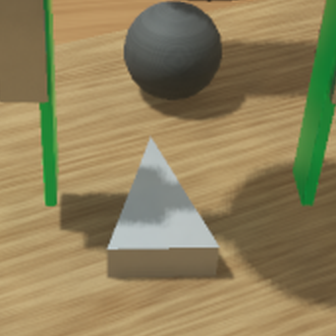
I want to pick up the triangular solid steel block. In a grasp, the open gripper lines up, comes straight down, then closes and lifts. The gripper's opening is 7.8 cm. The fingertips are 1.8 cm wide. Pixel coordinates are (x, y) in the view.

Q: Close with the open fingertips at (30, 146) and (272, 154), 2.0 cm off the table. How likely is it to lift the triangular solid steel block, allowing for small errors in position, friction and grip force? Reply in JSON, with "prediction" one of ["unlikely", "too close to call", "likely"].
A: {"prediction": "unlikely"}
